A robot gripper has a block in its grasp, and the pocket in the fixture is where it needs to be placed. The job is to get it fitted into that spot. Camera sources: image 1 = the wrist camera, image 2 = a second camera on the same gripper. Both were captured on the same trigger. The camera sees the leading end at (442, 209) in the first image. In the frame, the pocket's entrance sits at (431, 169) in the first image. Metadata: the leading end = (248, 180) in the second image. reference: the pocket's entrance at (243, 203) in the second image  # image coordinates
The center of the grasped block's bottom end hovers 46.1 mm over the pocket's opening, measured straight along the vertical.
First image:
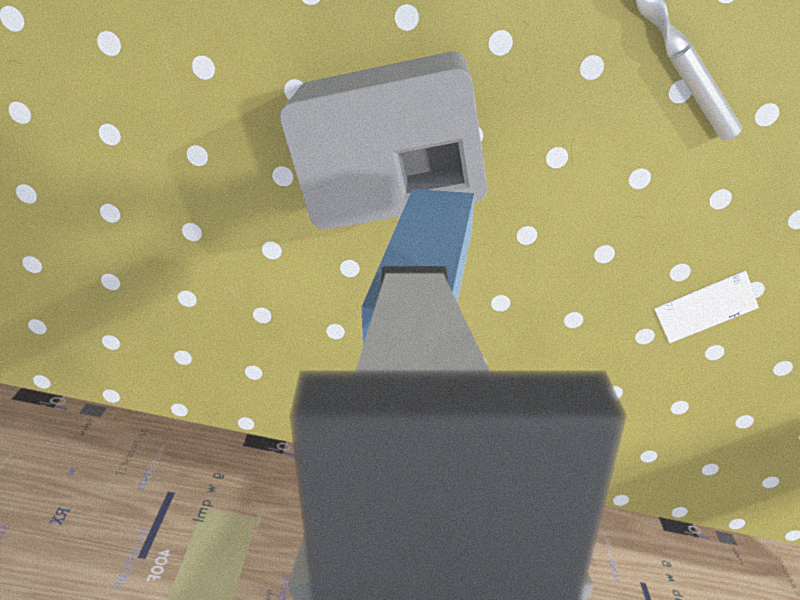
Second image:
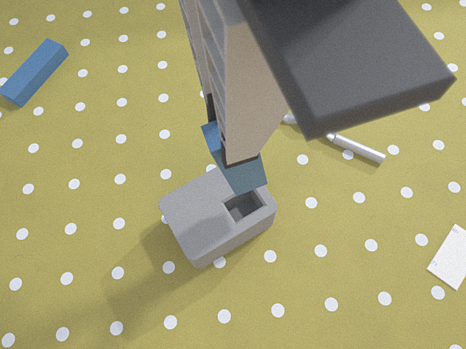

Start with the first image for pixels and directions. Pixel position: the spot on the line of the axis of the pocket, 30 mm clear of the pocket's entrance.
(431, 194)
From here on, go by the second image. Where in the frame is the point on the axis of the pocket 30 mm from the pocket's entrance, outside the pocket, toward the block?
(243, 190)
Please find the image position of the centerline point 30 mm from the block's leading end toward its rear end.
(242, 166)
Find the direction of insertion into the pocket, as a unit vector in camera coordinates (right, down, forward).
[0.03, 0.39, 0.92]
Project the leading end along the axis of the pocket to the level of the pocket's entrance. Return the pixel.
(247, 201)
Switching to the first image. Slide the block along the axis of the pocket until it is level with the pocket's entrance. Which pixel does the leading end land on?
(440, 169)
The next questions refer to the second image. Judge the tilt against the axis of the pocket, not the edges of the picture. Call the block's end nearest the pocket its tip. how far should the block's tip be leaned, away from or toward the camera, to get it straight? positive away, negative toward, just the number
-5°
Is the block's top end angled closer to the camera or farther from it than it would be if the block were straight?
It's angled closer to the camera.
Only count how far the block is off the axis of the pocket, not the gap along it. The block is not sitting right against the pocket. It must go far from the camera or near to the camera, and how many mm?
Near to the camera, by 1.8 mm.
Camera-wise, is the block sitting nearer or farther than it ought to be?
farther
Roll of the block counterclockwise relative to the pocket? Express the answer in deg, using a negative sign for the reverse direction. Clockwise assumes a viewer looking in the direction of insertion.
-12
